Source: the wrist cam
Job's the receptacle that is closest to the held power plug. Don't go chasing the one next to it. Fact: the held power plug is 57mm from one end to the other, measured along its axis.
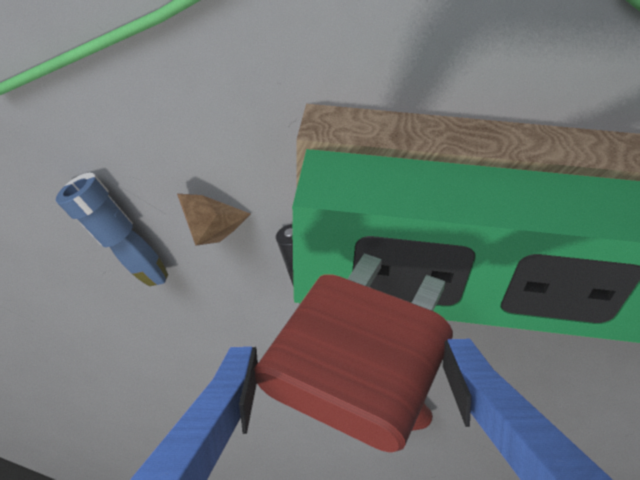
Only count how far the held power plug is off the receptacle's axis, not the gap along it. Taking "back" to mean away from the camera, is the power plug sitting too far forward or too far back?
too far forward
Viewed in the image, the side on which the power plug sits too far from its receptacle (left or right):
Left
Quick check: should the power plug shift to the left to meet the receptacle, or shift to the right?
It should shift to the right.
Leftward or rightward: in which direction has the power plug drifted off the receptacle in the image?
Leftward
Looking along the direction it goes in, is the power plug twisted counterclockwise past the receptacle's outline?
Yes.
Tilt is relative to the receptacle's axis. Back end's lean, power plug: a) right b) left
b
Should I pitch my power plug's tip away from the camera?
No.
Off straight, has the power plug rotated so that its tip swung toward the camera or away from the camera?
Away from the camera
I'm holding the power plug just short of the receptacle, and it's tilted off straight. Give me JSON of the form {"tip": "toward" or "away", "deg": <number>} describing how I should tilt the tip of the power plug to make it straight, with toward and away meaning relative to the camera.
{"tip": "toward", "deg": 2.3}
